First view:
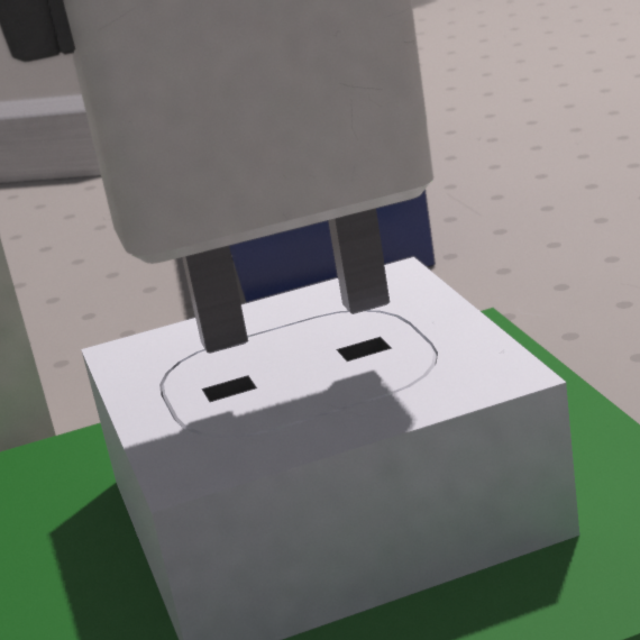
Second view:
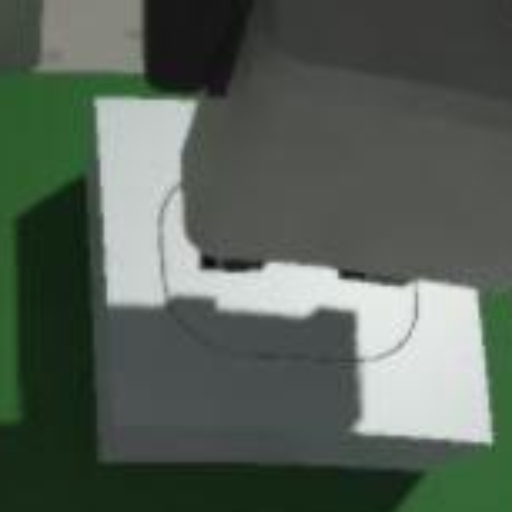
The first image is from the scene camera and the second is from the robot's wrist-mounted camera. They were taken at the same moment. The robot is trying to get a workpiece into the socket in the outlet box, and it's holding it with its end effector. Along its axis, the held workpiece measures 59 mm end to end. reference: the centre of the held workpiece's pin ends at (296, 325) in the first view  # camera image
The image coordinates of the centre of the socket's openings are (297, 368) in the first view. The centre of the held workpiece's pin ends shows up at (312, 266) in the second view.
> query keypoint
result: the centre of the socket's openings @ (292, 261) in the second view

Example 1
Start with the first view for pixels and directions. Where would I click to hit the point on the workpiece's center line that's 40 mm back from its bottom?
(247, 59)
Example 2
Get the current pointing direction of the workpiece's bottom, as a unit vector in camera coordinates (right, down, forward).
[0.14, 0.89, 0.43]
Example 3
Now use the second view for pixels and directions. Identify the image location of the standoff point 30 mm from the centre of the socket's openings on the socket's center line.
(353, 174)
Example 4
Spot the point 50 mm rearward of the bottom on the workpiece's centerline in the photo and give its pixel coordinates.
(449, 90)
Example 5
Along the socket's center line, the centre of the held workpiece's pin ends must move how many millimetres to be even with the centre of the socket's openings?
9.3 mm
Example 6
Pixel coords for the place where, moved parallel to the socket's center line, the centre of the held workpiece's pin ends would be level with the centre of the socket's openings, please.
(295, 288)
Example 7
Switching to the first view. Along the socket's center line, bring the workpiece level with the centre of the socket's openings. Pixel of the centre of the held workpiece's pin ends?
(307, 380)
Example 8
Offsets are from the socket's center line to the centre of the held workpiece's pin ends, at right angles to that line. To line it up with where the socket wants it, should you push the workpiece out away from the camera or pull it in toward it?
Push out
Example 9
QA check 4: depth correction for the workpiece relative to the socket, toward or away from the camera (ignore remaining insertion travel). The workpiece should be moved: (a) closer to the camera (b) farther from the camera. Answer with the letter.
b
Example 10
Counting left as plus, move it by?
1.1 mm
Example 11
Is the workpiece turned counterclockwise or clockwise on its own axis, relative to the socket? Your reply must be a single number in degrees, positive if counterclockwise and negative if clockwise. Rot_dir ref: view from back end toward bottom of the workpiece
-2
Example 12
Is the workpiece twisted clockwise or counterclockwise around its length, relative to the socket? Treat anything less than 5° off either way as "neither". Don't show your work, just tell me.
neither
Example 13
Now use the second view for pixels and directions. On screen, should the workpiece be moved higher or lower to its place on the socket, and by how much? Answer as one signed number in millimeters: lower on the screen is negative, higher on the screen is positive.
+4.8 mm
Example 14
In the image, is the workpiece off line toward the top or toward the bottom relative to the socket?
Toward the bottom
